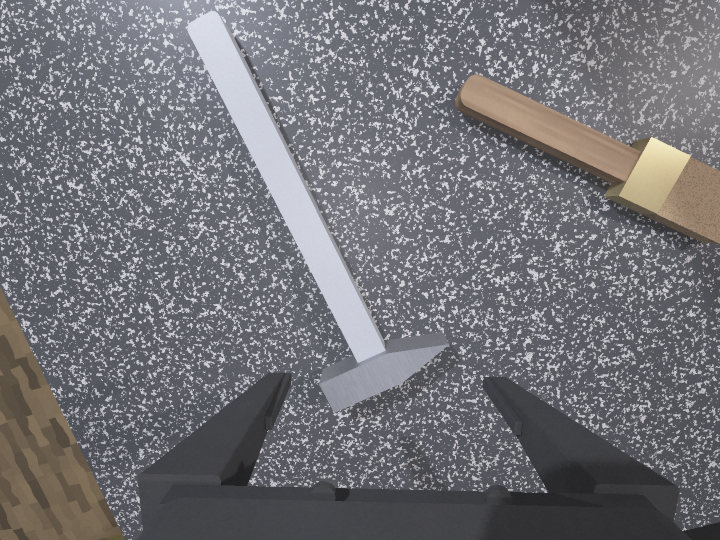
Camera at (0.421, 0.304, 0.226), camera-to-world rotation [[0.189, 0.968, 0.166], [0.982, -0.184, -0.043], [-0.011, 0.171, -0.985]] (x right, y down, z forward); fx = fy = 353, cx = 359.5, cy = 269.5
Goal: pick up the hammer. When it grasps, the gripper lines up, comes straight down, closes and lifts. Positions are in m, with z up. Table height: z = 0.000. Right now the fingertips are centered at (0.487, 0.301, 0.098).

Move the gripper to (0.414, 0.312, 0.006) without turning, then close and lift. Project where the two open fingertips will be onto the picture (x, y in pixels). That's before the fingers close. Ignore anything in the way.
(313, 194) and (434, 196)

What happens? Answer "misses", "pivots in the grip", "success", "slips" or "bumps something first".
bumps something first
